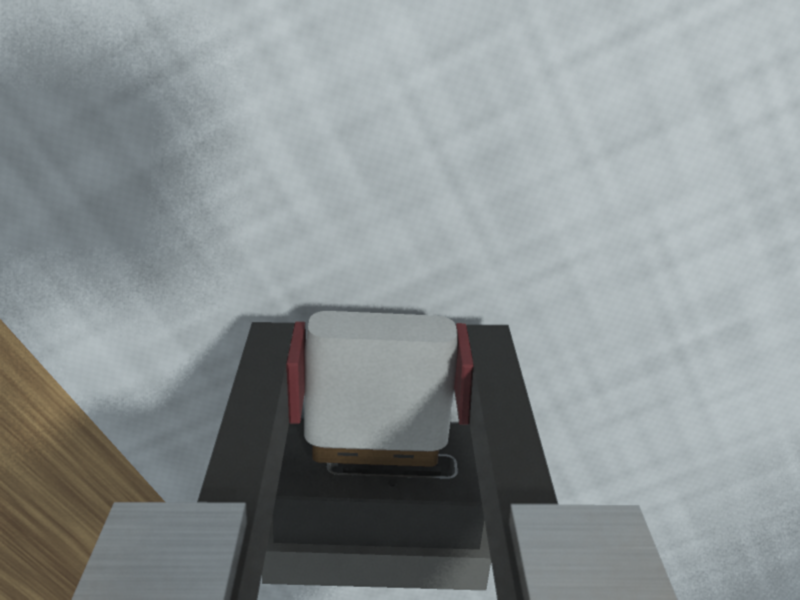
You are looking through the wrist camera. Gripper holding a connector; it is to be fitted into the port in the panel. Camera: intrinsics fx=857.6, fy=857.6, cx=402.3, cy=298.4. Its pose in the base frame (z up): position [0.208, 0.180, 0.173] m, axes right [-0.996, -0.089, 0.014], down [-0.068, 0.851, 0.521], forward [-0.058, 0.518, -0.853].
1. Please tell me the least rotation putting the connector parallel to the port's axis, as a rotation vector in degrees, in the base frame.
[0, 0, 0]

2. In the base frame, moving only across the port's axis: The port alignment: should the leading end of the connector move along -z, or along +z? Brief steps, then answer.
Move right ≈ 4.2 mm, along [-1.00, -0.03, 0.04]
Move farther from the camera ≈ 1.3 mm, along [-0.04, 0.00, -1.00]
z: 4.2 × 0.04 + 1.3 × -1.0 = -1.1 mm
=> -z

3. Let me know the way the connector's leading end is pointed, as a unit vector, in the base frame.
[-0.03, 1.00, 0.00]

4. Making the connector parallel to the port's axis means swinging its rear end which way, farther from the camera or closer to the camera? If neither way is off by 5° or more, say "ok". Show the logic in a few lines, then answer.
If it were straight, the connector would be seen about 48° from end-on
It's seen about 48° from end-on
Its rear end leans 48 - 48 = 0°
=> ok

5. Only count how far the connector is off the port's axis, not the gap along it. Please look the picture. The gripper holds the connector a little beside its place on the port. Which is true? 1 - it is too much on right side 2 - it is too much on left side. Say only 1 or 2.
2

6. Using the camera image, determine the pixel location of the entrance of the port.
(392,464)

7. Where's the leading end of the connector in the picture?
(375,455)

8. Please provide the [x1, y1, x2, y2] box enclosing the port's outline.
[329, 452, 454, 476]

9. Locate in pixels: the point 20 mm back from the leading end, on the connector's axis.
(379,387)

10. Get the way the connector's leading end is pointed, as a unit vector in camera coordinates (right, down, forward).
[-0.06, 0.85, 0.52]

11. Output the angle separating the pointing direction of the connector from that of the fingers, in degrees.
84

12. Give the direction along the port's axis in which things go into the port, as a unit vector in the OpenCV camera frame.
[-0.06, 0.85, 0.52]

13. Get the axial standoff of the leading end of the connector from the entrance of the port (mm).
3.6

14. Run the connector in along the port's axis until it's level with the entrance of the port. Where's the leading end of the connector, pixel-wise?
(374,467)

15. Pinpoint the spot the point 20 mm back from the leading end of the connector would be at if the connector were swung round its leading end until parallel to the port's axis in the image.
(379,387)
